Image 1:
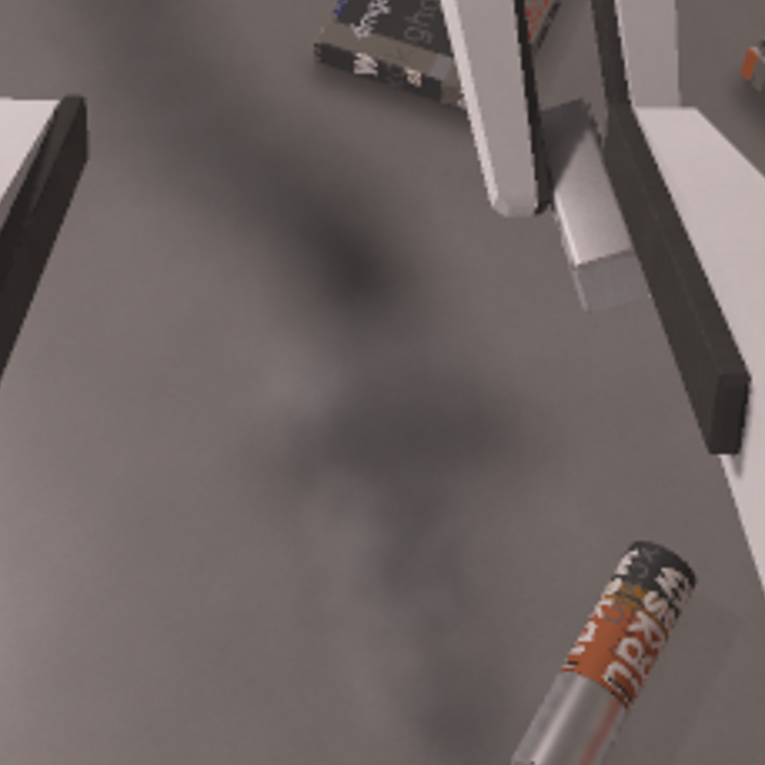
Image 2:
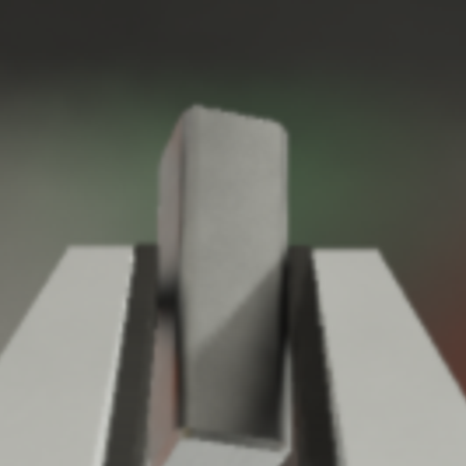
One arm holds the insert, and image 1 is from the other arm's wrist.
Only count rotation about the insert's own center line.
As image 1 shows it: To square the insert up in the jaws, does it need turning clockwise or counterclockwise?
Clockwise
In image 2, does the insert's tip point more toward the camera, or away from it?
Away
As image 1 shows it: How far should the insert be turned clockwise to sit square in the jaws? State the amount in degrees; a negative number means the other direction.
+17
